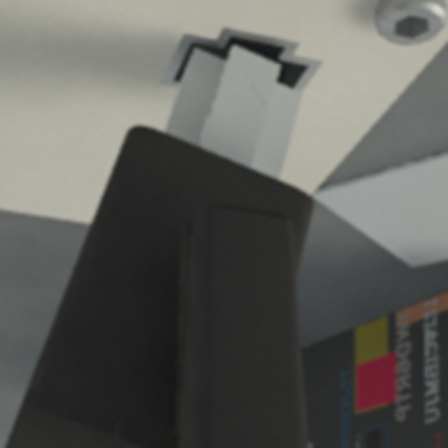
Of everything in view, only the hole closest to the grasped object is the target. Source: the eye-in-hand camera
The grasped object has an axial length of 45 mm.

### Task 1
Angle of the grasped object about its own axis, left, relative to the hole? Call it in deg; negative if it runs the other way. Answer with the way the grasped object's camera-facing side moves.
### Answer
0
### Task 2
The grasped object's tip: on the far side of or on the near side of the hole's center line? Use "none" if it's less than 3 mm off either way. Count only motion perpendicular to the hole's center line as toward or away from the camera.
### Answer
none
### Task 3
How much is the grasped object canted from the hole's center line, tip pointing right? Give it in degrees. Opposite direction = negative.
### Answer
11
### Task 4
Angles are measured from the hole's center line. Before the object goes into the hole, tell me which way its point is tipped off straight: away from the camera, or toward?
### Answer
Away
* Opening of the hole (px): (239, 73)
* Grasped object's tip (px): (238, 91)
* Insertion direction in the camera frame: [0.05, -0.96, 0.28]
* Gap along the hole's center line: 2.2 mm
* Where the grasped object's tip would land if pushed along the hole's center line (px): (239, 73)
